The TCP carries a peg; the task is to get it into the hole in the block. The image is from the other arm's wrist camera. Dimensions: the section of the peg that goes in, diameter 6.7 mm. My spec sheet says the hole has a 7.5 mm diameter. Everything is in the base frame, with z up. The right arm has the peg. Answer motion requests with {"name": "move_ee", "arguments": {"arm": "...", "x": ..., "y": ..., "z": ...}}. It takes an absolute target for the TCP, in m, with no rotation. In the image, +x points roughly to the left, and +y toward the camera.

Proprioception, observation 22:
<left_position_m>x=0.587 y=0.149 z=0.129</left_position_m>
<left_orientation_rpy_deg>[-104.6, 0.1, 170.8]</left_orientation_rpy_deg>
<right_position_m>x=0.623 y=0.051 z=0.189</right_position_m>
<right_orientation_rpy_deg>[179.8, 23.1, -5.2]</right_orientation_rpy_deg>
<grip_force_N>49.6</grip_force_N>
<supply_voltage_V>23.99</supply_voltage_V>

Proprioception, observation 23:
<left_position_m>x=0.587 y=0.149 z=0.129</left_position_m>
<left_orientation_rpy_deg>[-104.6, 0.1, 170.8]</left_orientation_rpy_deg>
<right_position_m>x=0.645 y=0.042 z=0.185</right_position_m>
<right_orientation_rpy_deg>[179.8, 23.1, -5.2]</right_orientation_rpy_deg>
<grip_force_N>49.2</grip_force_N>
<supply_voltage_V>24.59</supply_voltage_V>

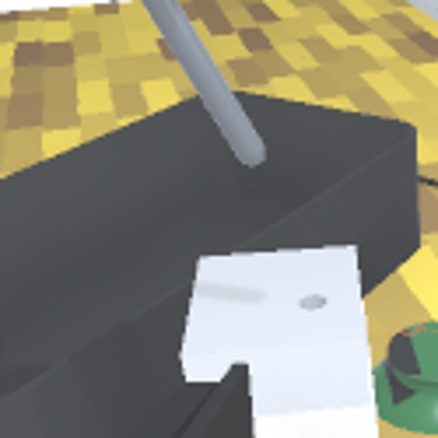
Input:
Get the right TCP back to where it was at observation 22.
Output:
{"name": "move_ee", "arguments": {"arm": "right", "x": 0.623, "y": 0.051, "z": 0.189}}

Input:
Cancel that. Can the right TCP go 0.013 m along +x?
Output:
{"name": "move_ee", "arguments": {"arm": "right", "x": 0.658, "y": 0.042, "z": 0.185}}
